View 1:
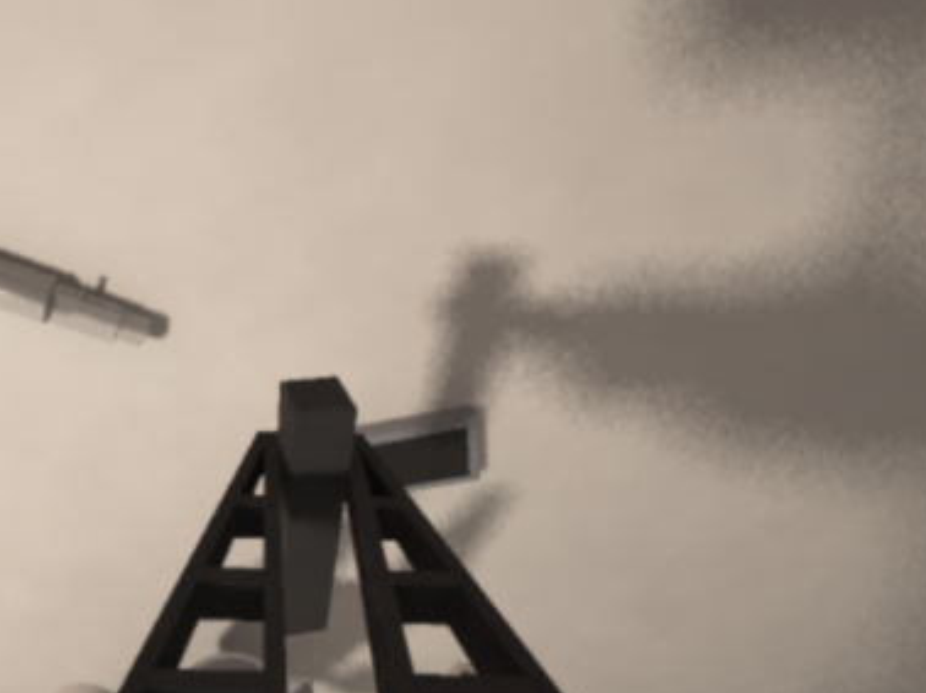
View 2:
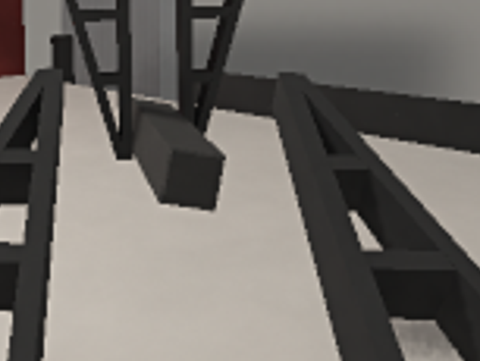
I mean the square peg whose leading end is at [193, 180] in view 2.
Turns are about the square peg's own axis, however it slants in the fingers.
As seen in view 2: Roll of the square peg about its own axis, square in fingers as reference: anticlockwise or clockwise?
clockwise

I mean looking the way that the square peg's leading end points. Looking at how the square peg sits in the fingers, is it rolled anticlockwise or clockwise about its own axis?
anticlockwise

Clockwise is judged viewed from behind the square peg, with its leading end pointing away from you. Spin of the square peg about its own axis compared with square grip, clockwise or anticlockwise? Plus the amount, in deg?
12° anticlockwise
